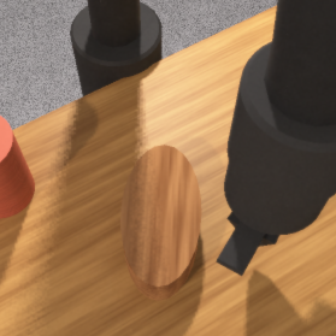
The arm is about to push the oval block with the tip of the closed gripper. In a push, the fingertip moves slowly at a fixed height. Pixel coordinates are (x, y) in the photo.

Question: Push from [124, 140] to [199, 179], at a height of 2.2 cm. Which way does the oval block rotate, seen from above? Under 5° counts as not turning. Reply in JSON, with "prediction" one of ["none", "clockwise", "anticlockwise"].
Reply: {"prediction": "clockwise"}
